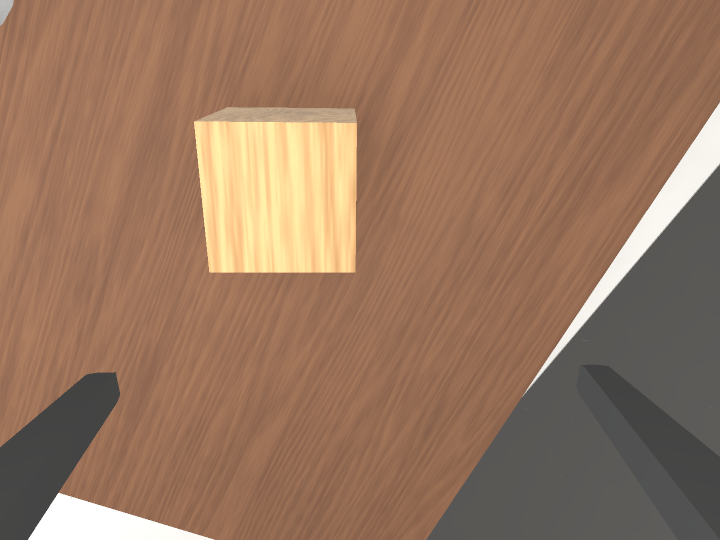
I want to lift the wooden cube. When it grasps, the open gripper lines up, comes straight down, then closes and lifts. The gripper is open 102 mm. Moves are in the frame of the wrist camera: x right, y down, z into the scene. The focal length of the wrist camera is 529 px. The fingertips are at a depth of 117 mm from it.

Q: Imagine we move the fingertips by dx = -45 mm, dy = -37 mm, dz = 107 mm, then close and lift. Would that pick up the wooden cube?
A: Yes
